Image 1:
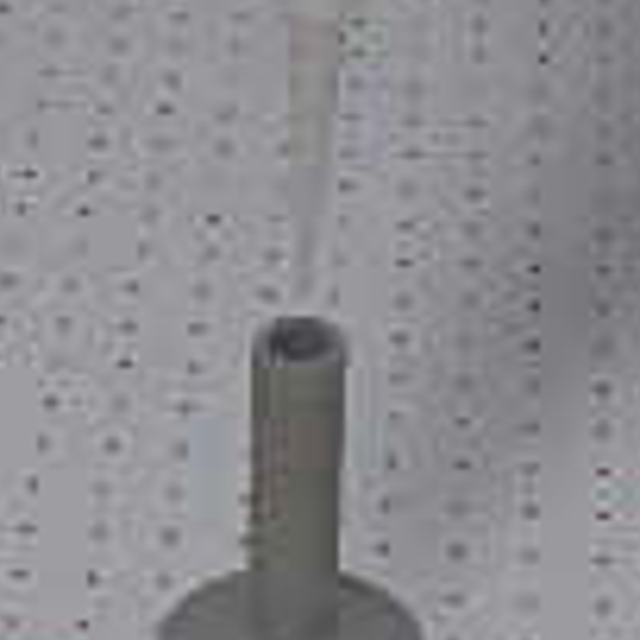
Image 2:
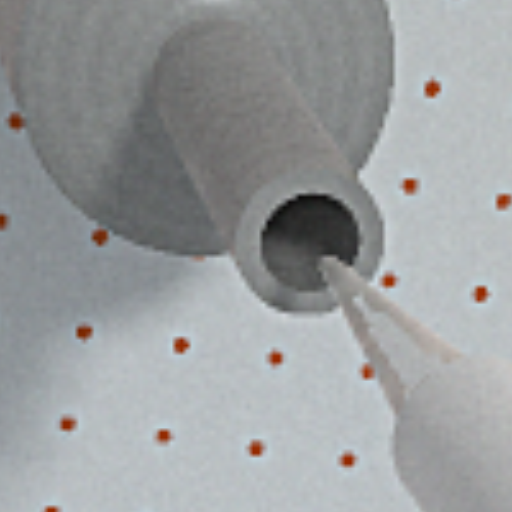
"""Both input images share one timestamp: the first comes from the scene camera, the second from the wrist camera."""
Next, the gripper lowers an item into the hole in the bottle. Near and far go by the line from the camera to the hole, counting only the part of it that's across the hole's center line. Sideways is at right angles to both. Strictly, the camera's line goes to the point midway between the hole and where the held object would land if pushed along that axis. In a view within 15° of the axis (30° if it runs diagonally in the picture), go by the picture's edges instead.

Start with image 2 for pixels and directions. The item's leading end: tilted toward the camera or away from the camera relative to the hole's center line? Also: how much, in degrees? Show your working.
If it were straight, the item would be seen about 22° from end-on
It's seen about 17° from end-on
Its rear end leans 22 - 17 = 5° toward the camera, so its leading end points away from the camera
So: away, 5°
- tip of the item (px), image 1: (302, 297)
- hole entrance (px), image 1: (300, 342)
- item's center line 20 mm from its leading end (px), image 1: (308, 174)
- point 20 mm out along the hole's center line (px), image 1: (303, 213)
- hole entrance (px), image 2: (310, 243)
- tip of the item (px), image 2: (329, 265)
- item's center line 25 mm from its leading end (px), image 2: (398, 347)
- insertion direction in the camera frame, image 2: [-0.23, -0.50, 0.84]
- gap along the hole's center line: 7.6 mm
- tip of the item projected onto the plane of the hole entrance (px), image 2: (310, 234)
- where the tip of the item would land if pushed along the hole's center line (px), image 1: (300, 346)
